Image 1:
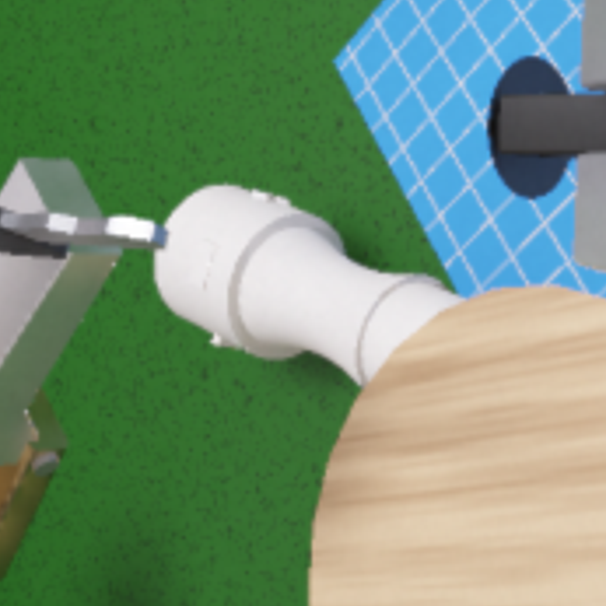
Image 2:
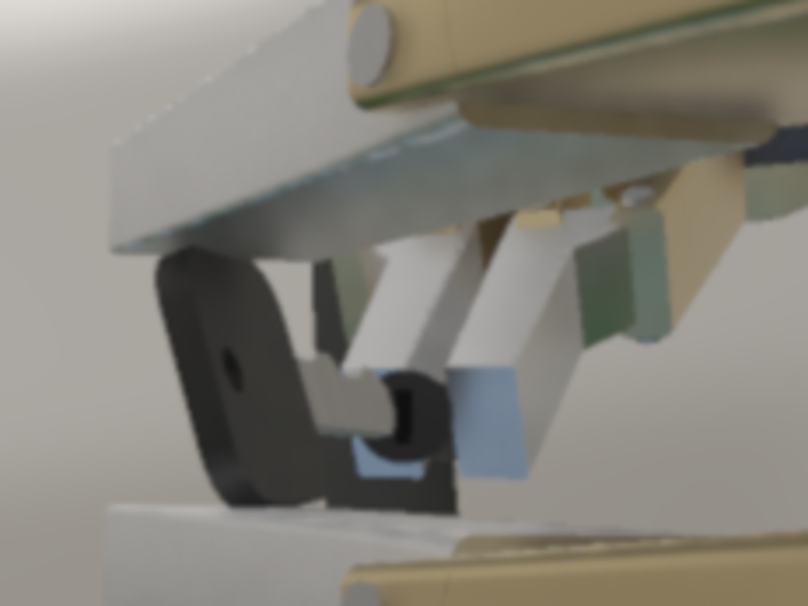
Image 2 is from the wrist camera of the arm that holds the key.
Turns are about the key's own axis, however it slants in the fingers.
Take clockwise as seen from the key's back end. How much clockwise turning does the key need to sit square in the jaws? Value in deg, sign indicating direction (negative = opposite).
17
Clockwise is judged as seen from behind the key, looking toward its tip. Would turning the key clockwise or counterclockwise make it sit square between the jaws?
clockwise
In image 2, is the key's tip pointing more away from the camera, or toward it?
away
